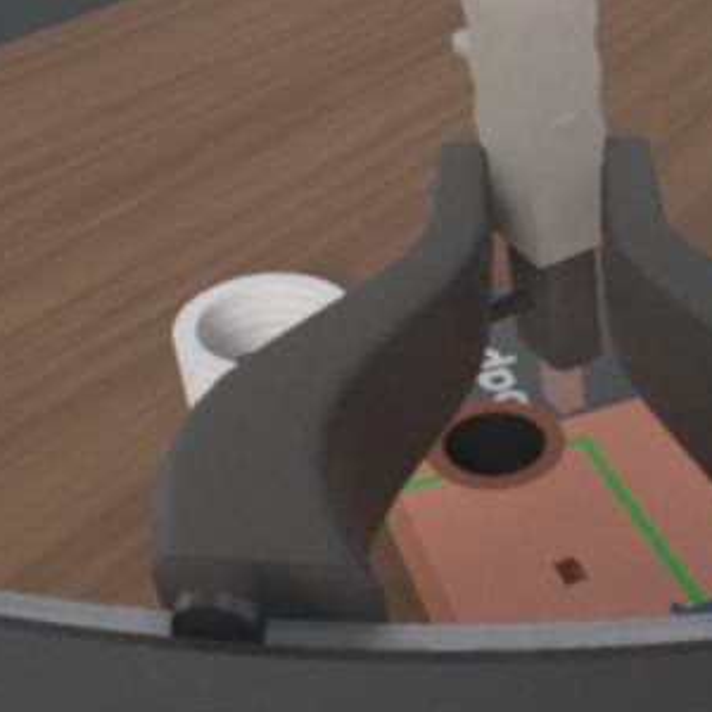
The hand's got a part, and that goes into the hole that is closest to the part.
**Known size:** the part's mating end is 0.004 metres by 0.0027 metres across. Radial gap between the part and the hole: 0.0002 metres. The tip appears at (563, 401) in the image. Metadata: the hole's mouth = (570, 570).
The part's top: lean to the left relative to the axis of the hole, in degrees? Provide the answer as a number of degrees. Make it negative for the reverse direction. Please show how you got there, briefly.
Tip at (563, 401)
30 mm back along its center line: (542, 167)
If it were straight, that would be at (555, 164)
The difference has a component of 13.0 px to the left
At about 10.24 px/mm, that's 13.0 / 10.24 = 1.3 mm
Its top leans asin(1.3 / 30) = 2° that way, so its tip points to the right
=> 2

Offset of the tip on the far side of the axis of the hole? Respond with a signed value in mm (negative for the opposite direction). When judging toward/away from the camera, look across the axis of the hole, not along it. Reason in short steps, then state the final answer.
Tip at (563, 401), hole at (570, 570)
Gap along the axis ≈ 28.5 mm
Pushed straight in, it lands at (569, 573)
Its miss has a component of 2.6 px nearer to the camera
Scale that way ≈ 5.66 px/mm
Offset = 2.6 / 5.66 = 0.5 mm
=> -0.5

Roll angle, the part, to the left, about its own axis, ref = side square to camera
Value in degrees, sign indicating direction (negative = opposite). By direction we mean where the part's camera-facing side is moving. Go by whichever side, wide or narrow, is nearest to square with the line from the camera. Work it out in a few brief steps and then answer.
Across its tip, its midline runs from (553, 406) to (573, 397)
Square to the camera, that would run from (551, 402) to (575, 400)
So it's rolled about 29° to the right
=> -29

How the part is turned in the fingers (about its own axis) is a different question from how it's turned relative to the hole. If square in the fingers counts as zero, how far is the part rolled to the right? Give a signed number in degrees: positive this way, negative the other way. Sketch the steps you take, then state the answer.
Across its tip, its midline runs from (553, 406) to (573, 397)
Square in the fingers, that would run from (551, 402) to (575, 400)
So it's rolled about 30° to the right
=> 30

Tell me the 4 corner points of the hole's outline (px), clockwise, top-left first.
(552, 562), (574, 555), (588, 578), (565, 585)

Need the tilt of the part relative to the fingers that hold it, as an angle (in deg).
89

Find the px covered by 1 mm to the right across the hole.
8.1
